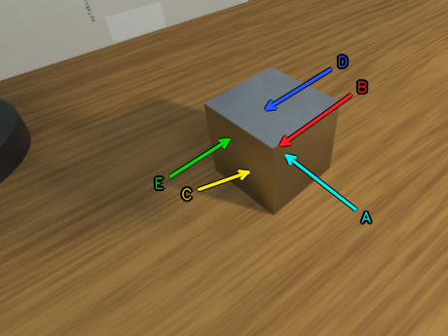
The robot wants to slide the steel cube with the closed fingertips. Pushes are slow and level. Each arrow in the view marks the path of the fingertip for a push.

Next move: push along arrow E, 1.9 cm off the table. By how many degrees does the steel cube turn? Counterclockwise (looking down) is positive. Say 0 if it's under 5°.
-26
